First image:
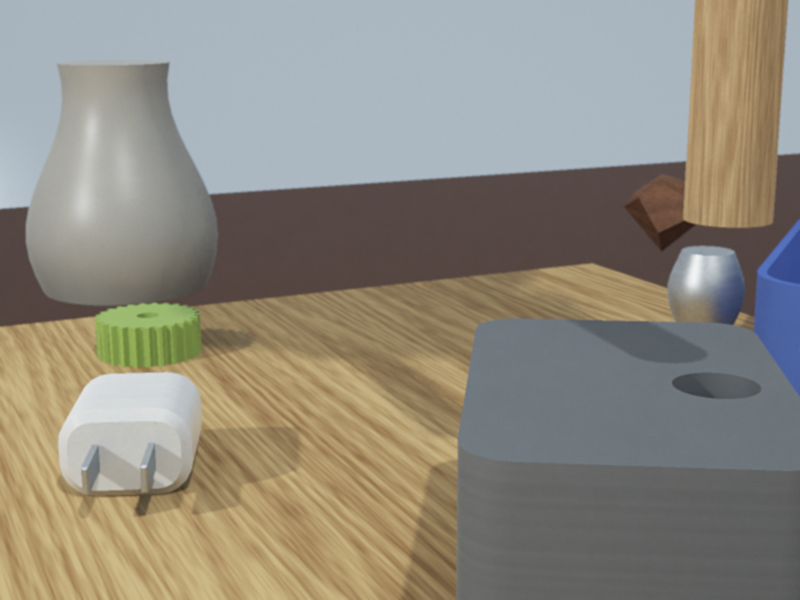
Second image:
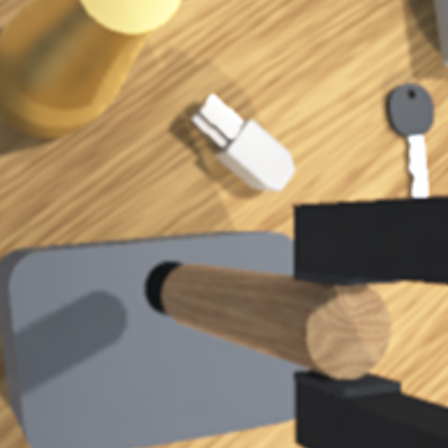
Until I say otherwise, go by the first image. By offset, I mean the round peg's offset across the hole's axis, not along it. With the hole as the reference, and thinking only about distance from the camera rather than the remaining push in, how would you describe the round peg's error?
Further from the camera than the target
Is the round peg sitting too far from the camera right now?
Yes
